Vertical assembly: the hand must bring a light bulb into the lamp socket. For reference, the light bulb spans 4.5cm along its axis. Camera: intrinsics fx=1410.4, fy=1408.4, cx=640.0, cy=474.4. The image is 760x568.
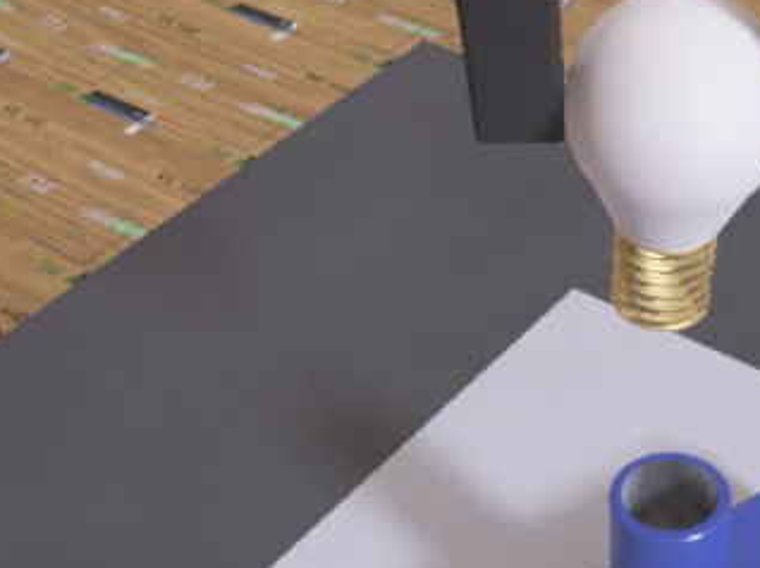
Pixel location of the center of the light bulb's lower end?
(659, 301)
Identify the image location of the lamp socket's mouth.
(670, 494)
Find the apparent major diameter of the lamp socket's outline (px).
98
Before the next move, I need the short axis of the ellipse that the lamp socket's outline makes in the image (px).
72
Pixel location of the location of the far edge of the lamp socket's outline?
(671, 459)
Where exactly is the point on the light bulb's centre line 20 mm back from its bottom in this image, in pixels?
(670, 180)
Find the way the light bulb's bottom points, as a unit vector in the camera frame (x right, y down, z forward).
[-0.06, 0.69, 0.73]
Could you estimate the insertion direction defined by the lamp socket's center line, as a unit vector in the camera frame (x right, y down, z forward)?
[-0.02, 0.68, 0.73]
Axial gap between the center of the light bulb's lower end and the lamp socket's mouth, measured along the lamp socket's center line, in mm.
35.3 mm
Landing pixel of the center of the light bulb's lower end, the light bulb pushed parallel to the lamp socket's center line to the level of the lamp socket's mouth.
(653, 474)
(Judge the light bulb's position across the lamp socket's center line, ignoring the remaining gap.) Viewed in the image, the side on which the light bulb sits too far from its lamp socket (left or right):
Left
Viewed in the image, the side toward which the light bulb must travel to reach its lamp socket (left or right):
Right
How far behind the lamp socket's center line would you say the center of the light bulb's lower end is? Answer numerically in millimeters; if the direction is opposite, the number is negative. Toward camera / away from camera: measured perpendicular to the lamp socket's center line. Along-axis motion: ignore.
4.1
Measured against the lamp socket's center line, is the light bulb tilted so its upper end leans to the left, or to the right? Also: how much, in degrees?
2° right
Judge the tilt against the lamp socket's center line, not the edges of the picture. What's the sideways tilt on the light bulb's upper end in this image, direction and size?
Right, 2°
